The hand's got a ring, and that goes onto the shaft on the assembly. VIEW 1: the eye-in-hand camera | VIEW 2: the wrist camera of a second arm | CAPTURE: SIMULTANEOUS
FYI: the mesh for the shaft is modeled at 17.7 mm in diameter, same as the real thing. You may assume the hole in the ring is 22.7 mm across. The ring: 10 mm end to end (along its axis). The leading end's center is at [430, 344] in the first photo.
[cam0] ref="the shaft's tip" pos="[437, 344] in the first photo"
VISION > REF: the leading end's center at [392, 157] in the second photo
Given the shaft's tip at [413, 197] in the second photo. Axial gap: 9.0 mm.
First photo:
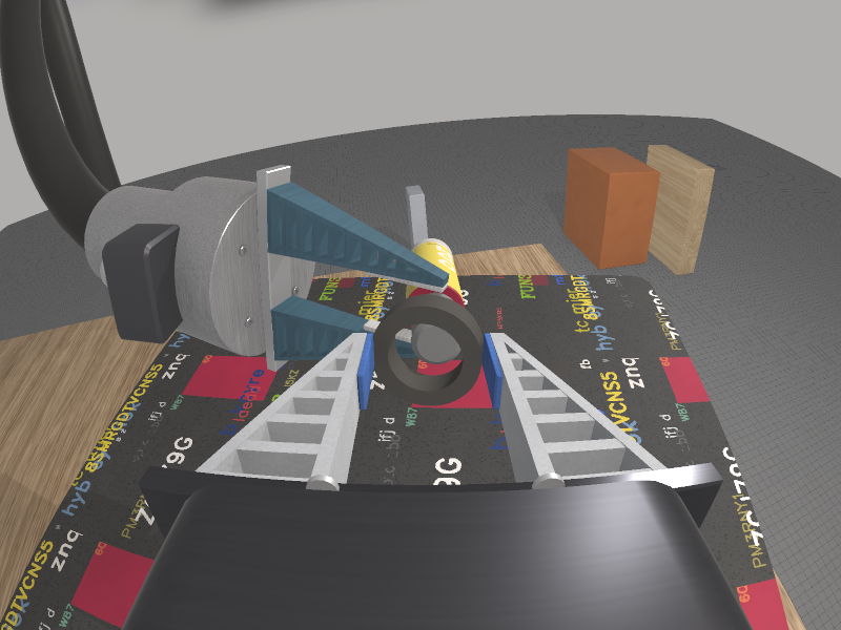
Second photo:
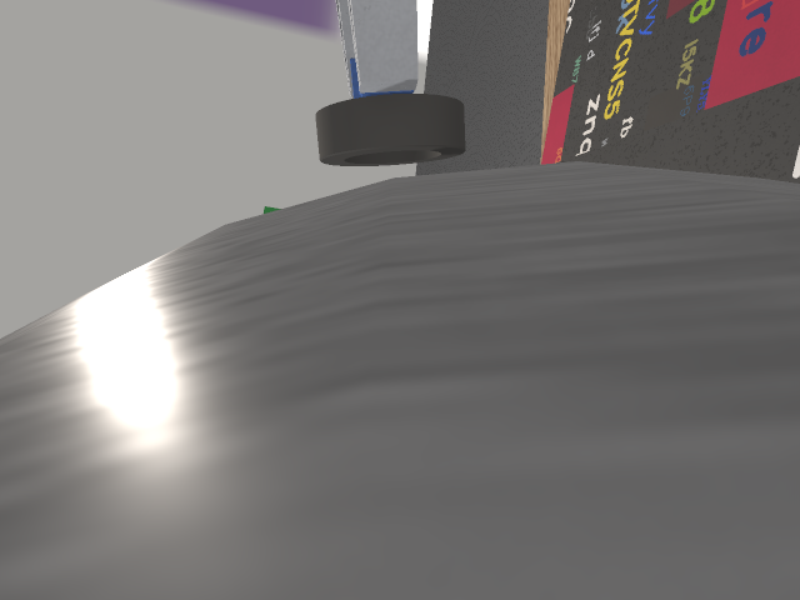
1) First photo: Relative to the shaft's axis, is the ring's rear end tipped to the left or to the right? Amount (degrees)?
Left, 10.3°
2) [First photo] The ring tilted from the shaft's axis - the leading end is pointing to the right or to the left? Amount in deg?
Right, 10.3°
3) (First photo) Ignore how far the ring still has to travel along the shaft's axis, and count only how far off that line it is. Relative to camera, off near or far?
Near
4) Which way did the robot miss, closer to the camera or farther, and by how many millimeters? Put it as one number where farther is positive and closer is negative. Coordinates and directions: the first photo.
-4.6 mm
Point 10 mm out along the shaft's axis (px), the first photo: [438, 358]
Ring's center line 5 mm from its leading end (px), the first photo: [427, 351]
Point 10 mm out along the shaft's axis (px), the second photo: [409, 155]
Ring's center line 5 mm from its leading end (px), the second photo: [391, 135]
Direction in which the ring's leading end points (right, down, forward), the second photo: [0.07, 0.98, 0.20]
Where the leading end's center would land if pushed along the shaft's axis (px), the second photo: [396, 196]
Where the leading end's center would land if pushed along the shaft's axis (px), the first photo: [429, 332]
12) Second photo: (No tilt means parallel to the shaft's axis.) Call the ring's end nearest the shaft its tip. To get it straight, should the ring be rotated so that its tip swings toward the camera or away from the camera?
Toward the camera
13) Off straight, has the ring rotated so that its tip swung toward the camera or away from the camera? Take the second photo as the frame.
Away from the camera
